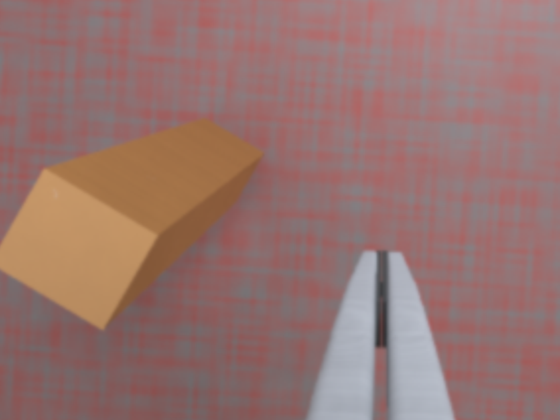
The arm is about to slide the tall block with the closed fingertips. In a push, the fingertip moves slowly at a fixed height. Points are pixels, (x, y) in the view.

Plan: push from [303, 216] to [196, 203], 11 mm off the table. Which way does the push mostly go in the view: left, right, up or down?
left

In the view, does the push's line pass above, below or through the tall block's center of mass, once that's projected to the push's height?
Below it

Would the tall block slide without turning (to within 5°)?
No
